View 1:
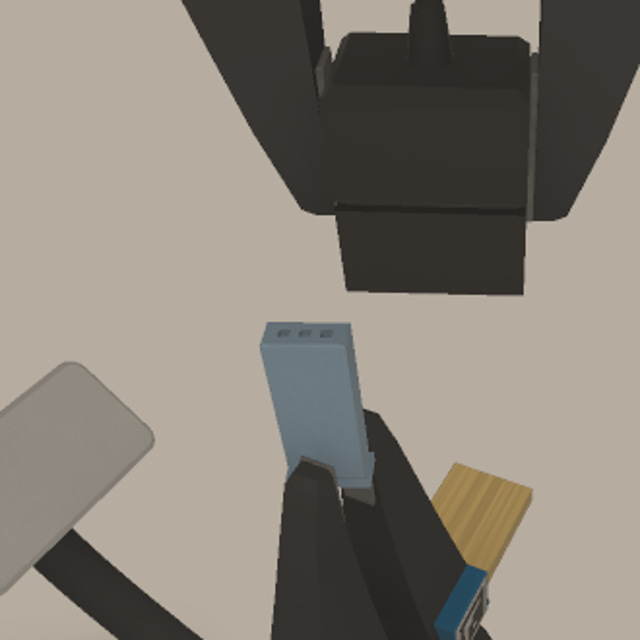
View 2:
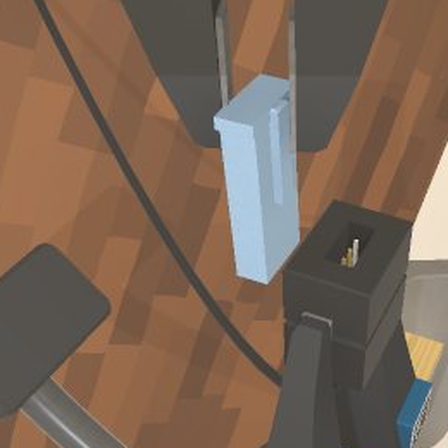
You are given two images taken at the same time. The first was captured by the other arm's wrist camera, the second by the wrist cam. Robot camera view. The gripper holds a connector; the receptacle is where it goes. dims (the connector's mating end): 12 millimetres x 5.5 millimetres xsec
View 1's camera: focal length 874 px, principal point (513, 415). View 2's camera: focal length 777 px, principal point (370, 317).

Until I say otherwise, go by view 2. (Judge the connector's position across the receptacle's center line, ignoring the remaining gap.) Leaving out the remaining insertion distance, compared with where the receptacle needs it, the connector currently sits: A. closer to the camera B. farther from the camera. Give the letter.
A
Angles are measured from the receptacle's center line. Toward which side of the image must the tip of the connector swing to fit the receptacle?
Left
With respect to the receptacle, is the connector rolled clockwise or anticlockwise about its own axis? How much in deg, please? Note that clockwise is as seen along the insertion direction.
Clockwise, 1°
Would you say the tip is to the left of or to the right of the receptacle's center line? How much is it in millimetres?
Left, 14.3 mm
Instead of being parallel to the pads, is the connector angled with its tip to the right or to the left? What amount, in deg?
Right, 2°
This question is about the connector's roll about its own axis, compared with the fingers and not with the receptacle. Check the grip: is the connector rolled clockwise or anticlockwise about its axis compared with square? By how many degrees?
Clockwise, 23°
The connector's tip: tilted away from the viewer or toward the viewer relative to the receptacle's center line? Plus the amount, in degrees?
Toward, 1°
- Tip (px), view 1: (305, 333)
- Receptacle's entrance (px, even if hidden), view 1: (439, 257)
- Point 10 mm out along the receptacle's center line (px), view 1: (442, 313)
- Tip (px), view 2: (269, 259)
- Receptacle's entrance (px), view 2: (350, 243)
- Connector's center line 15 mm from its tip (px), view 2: (263, 184)
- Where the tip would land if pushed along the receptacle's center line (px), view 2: (270, 294)
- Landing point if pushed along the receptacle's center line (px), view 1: (296, 286)
